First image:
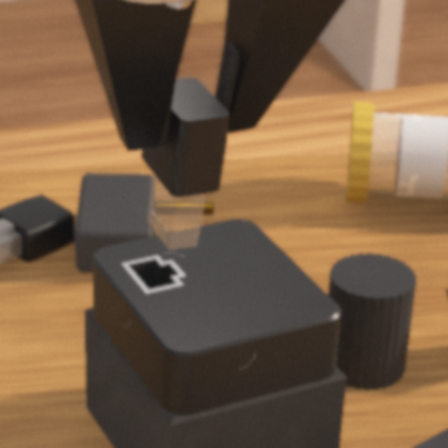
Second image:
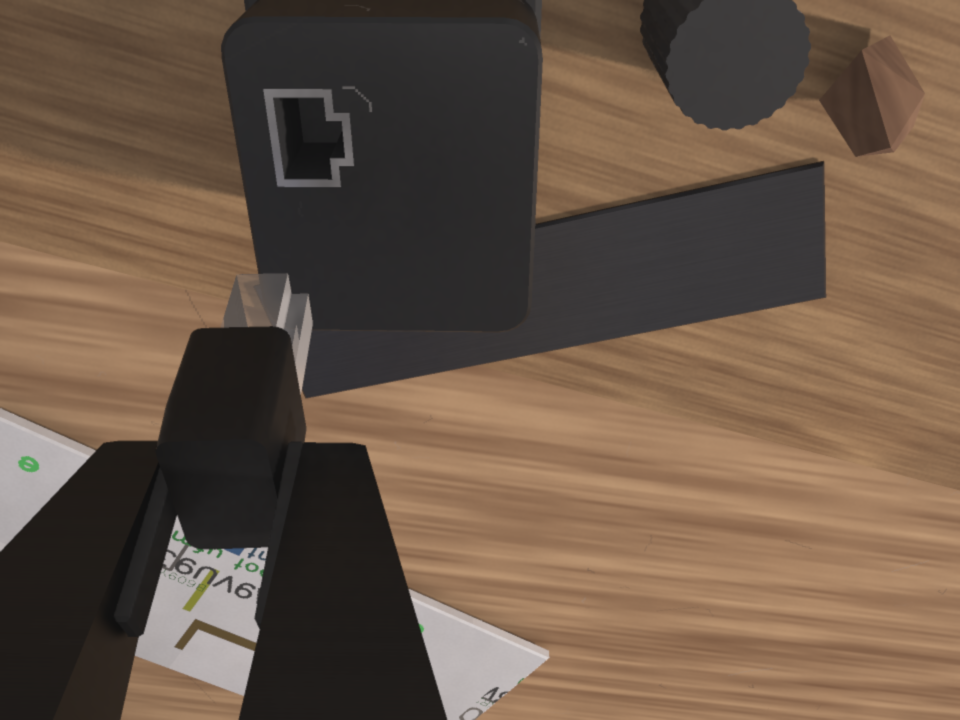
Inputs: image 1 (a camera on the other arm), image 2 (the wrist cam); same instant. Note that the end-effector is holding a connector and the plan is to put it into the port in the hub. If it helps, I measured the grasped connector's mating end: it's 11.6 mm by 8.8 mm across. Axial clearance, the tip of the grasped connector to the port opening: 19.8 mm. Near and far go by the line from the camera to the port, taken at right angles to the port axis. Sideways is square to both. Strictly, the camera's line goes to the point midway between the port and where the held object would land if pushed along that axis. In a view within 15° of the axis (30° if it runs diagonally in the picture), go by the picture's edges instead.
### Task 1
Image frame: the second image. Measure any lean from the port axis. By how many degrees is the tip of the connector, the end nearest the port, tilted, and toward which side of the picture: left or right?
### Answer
5.7° to the left
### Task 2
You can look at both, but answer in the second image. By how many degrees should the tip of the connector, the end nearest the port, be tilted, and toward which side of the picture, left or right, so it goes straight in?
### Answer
5.7° to the right
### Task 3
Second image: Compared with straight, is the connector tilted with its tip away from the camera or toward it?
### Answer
It's tilted with its tip toward the camera.
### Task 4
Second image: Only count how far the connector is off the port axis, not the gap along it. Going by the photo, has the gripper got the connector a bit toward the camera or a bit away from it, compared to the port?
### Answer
A bit away from the camera, 15.4 mm.
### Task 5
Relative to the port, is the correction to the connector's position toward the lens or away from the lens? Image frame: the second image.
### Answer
Toward the lens
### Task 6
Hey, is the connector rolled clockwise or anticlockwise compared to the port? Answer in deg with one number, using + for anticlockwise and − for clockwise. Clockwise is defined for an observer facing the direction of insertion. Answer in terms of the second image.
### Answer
-0.2
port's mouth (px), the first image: (152, 274)
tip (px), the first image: (171, 234)
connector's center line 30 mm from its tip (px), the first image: (188, 111)
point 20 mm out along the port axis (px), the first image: (152, 198)
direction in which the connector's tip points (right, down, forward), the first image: [-0.11, 0.80, 0.59]
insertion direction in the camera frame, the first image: [-0.01, 0.83, 0.55]
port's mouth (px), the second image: (303, 139)
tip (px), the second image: (269, 308)
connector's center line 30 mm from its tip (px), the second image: (229, 476)
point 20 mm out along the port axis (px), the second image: (272, 198)
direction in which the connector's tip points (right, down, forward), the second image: [-0.05, -0.64, 0.77]
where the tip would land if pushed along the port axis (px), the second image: (298, 240)
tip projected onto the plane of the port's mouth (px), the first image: (170, 311)
